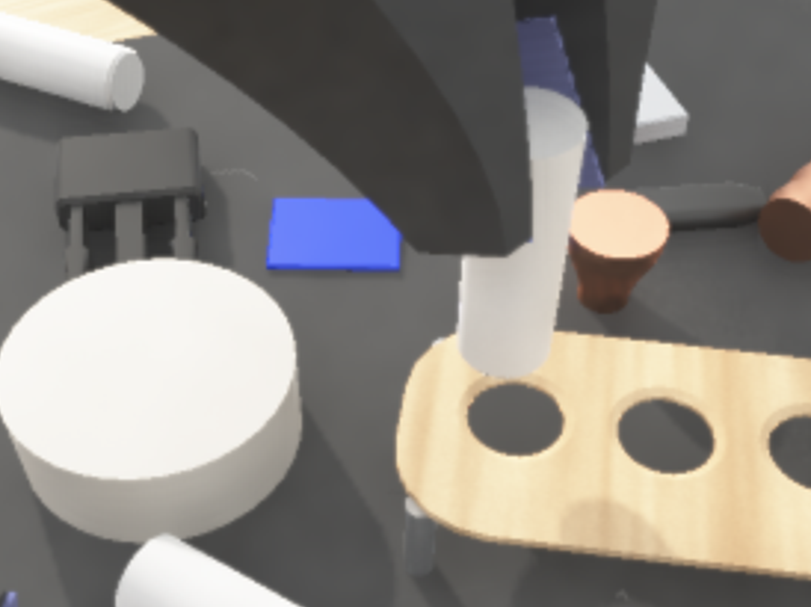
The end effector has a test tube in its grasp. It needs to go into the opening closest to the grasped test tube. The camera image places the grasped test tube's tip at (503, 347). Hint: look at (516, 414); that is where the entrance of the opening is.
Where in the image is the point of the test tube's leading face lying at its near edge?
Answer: (499, 378)
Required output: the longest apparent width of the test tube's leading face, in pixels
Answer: 84 px
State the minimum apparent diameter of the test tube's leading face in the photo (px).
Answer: 62 px
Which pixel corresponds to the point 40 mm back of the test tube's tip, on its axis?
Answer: (527, 137)
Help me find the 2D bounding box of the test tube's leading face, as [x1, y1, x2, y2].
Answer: [461, 316, 545, 378]
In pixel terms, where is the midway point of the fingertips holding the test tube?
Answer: (524, 213)
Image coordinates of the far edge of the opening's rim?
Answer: (520, 377)
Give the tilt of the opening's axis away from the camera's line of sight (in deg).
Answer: 40 deg
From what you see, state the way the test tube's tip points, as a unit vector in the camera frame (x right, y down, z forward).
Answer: [-0.03, 0.61, 0.79]
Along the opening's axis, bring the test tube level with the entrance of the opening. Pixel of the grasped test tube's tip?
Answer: (496, 403)
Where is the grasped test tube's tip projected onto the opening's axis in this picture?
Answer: (523, 357)
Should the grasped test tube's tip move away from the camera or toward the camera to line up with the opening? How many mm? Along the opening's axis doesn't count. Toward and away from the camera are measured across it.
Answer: toward, 1.8 mm
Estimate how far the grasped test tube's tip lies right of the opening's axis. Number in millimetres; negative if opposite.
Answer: -3.4
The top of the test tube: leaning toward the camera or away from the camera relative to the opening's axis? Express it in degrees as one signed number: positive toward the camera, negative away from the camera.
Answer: 1
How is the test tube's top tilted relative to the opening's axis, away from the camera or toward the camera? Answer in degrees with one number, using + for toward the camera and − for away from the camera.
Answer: 1
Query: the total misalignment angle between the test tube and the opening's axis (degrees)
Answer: 1 deg
